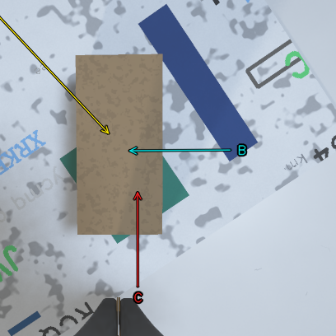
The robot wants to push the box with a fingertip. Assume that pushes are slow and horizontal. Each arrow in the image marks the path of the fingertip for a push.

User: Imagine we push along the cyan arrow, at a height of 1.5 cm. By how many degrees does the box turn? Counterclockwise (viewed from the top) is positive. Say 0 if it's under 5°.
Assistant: 0
